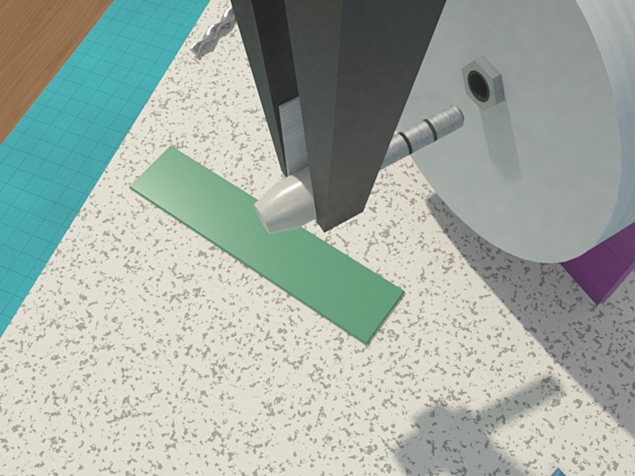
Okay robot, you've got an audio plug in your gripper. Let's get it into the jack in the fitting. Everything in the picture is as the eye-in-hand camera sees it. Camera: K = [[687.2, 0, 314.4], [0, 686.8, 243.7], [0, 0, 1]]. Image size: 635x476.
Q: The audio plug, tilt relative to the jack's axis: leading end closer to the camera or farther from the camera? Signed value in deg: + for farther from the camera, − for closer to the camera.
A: -5
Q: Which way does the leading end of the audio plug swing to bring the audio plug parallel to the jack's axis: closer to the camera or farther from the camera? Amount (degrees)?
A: 5° farther
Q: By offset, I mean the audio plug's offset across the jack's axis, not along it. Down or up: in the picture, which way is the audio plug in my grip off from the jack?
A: down
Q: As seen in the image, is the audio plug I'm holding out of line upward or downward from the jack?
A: downward
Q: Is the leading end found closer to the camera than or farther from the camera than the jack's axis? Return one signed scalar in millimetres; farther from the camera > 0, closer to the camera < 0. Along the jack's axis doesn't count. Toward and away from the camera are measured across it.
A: 1.0
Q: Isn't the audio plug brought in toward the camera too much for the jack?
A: No
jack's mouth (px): (478, 86)
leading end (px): (459, 114)
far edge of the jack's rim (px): (472, 89)
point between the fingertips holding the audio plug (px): (321, 194)
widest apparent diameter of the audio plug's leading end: 17 px
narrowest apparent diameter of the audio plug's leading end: 7 px
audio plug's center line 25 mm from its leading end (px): (377, 157)
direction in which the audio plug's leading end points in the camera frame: [0.87, -0.47, 0.15]
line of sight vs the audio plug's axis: 66°
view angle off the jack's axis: 59°
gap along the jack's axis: 8.0 mm
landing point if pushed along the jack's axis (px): (483, 101)
